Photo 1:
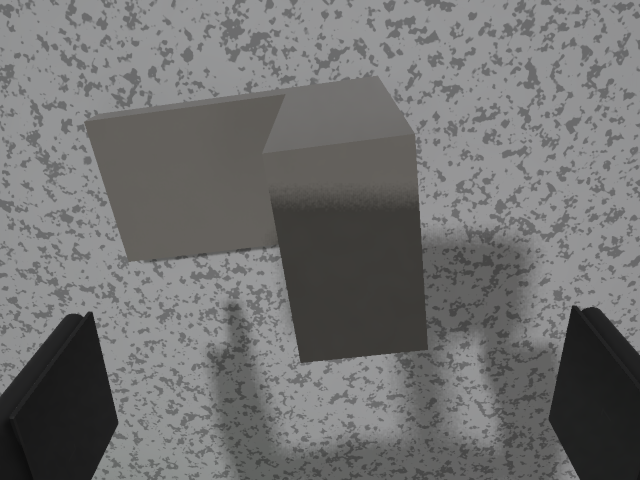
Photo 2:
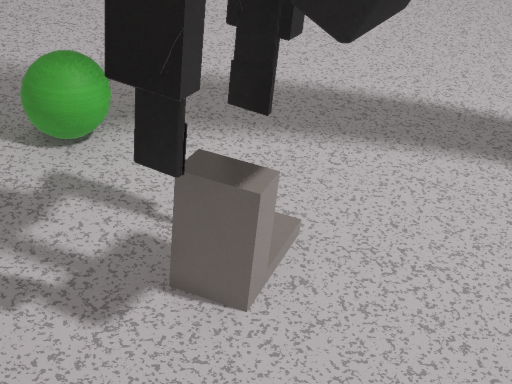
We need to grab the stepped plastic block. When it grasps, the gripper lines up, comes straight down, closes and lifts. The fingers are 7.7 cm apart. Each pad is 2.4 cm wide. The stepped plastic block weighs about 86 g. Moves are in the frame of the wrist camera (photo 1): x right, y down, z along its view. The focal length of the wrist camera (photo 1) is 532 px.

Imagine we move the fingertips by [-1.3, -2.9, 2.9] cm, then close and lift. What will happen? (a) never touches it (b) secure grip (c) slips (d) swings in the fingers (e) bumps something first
b

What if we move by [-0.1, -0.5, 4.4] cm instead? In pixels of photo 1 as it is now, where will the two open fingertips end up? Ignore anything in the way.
[173, 309] and [477, 305]

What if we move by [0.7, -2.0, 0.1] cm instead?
[148, 251] and [598, 244]
